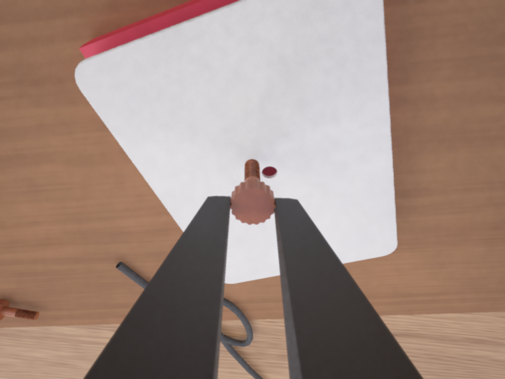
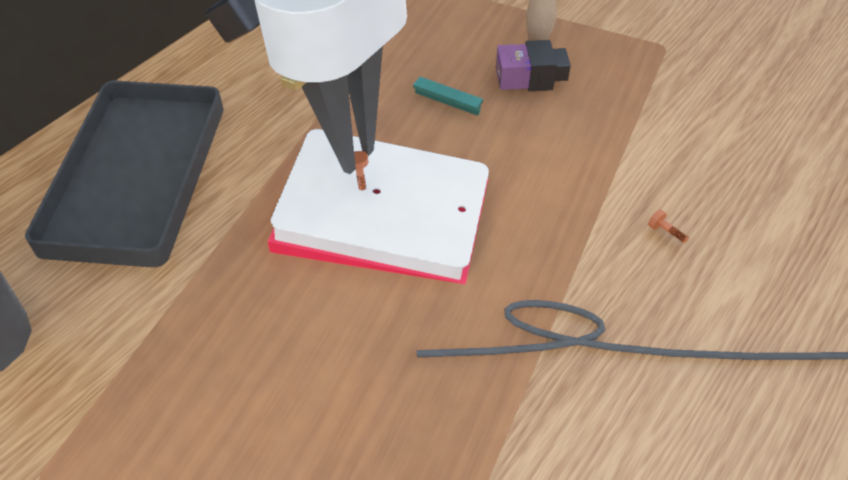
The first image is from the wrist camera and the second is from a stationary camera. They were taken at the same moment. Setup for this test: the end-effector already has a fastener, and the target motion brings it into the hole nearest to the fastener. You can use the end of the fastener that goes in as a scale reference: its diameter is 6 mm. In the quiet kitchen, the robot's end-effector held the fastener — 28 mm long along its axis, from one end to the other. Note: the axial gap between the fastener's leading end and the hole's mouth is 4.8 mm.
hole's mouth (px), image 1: (269, 172)
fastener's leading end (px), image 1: (252, 165)
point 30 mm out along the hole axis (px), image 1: (272, 227)
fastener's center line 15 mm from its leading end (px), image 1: (252, 185)
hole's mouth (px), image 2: (376, 190)
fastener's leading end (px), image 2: (362, 188)
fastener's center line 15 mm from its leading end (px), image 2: (359, 171)
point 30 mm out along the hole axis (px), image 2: (378, 161)
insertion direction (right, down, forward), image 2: [-0.08, 0.61, 0.79]
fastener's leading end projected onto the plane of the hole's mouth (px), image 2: (362, 192)
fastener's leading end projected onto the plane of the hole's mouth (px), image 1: (252, 157)

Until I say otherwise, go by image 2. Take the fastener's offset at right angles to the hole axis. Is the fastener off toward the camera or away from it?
toward

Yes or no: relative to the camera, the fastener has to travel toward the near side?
No

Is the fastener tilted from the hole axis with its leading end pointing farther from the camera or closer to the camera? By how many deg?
6° closer

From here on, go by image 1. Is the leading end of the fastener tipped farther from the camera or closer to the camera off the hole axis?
farther
